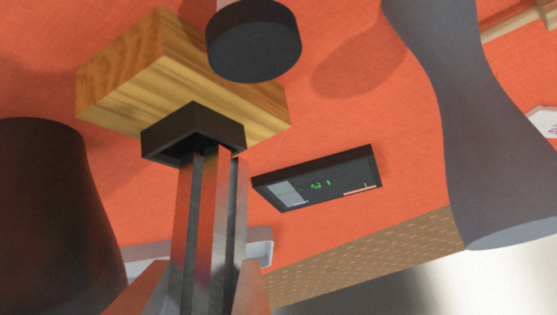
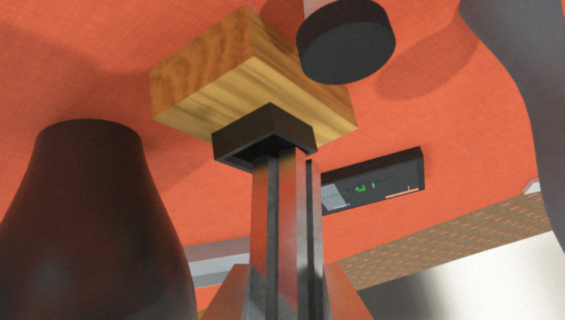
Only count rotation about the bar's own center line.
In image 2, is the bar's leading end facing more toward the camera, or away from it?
away
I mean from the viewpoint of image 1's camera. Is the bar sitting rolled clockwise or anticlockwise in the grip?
anticlockwise
